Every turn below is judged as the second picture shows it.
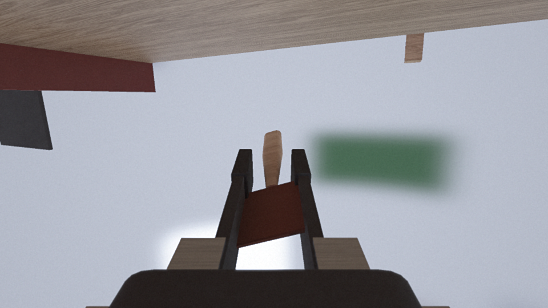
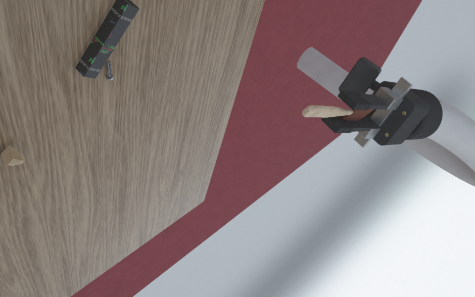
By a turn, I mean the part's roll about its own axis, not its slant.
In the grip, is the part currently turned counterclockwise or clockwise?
Clockwise
